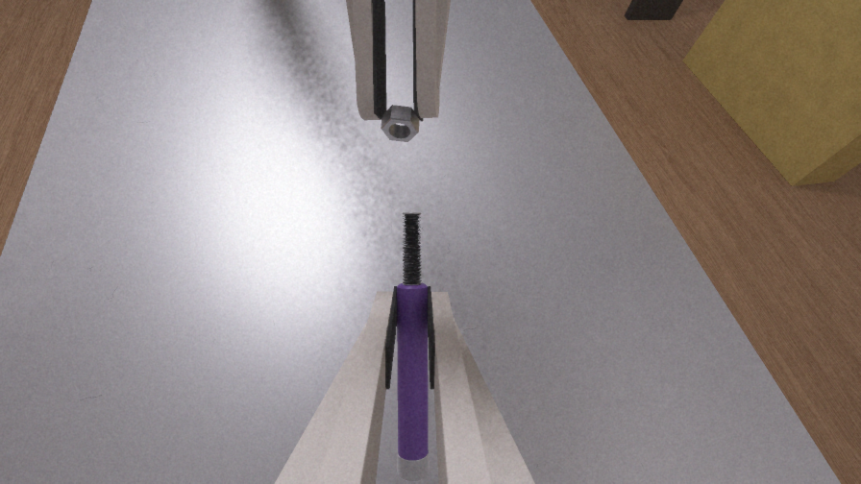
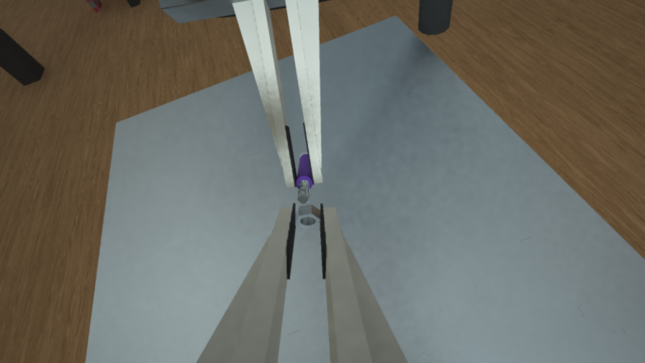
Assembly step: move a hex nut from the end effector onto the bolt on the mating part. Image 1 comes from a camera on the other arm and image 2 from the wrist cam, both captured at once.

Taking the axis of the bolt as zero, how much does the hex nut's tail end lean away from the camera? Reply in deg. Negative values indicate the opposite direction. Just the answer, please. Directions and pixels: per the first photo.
29
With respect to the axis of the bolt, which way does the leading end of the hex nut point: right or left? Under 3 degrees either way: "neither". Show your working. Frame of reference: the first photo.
Leading end at (399, 131)
10 mm back along its center line: (402, 105)
If it were straight, that would be at (399, 96)
The difference has a component of 2.8 px right
At about 3.39 px/mm, that's 2.8 / 3.39 = 0.8 mm
Its tail end leans asin(0.8 / 10) = 5° that way, so its leading end points left
Answer: Left
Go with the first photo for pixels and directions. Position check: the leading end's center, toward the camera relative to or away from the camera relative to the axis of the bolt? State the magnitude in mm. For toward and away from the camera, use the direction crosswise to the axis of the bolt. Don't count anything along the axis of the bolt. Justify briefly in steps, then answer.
The first photo: leading end at (399, 131), bolt at (411, 212)
The second photo: leading end at (307, 211), bolt at (303, 198)
Let g be the gap along the axis, d the offset away from the first photo's camera, and s the offset to the right in the first photo
s ≈ -3.4 mm
In the first photo it looks 23.7 mm out along the axis: 1.0 g - 0.01 d = 23.7
In the second photo it looks 5.4 mm out along the axis: 0.38 g + 0.89 d + 0.24 s = 5.4
Solving: g = 23.7 mm, d = -3.1 mm
Answer: Toward, 3.1 mm
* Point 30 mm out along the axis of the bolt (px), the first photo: (411, 111)
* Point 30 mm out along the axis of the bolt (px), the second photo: (301, 225)
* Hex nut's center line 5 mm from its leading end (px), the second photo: (307, 221)
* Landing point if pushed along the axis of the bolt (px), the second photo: (308, 191)
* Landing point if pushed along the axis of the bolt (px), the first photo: (400, 212)
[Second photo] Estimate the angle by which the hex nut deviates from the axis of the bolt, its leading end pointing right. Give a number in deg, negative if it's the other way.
-2
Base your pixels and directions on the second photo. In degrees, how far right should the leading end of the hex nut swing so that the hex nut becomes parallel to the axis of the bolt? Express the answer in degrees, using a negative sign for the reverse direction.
2
